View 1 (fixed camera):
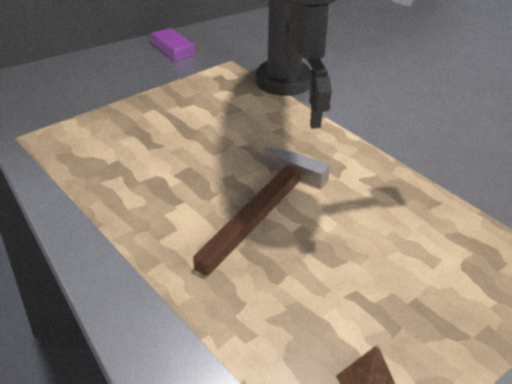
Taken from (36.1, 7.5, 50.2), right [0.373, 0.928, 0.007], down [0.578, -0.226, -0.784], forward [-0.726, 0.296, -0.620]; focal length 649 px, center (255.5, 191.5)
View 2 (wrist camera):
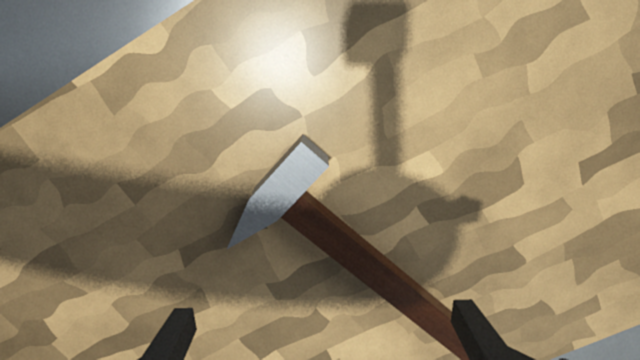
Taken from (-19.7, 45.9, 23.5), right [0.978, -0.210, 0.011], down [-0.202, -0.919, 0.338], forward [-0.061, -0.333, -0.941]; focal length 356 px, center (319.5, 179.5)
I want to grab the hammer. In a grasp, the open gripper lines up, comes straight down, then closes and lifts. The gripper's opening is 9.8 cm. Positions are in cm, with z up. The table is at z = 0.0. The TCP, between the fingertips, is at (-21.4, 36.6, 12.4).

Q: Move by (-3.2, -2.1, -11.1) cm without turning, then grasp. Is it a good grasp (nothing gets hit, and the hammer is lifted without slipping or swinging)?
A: No
